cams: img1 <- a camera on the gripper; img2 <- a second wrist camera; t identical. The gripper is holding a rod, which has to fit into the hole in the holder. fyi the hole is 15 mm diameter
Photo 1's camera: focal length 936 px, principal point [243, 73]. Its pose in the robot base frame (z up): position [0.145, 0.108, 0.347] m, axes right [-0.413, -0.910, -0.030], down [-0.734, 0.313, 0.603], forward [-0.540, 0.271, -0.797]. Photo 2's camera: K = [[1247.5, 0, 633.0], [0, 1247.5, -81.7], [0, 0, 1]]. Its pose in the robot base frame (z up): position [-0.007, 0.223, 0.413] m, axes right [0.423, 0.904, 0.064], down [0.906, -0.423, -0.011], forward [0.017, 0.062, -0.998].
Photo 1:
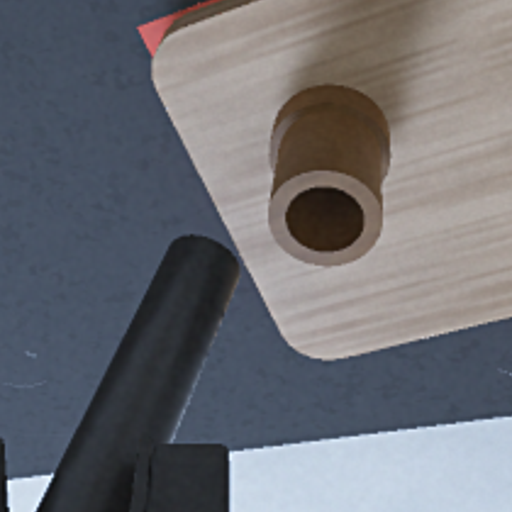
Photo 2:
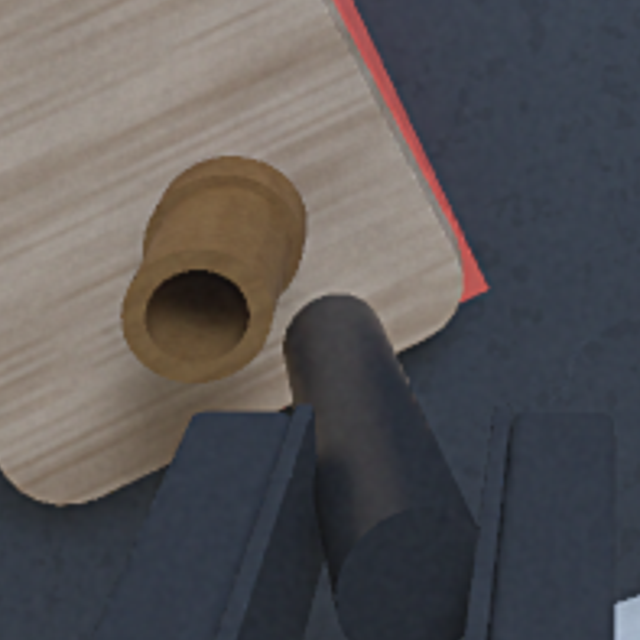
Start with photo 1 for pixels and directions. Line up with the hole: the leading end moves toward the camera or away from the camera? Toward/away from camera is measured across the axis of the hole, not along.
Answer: toward
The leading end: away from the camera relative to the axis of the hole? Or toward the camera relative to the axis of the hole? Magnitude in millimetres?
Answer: away, 4.1 mm
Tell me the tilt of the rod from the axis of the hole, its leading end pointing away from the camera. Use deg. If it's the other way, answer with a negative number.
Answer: -12
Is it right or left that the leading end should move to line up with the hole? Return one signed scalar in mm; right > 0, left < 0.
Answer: +20.6
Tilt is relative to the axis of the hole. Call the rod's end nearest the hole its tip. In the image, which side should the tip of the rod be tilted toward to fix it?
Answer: Left
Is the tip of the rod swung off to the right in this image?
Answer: Yes.
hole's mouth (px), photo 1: [324, 219]
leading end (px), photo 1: [203, 262]
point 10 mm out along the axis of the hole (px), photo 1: [322, 251]
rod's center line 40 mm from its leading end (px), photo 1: [113, 461]
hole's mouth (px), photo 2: [197, 316]
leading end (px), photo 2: [333, 342]
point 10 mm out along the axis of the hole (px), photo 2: [184, 351]
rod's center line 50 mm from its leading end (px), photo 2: [384, 495]
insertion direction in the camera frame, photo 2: [-0.15, -0.18, 0.97]
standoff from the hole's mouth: 13.7 mm
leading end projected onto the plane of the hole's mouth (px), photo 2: [341, 296]
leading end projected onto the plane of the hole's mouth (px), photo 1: [215, 219]
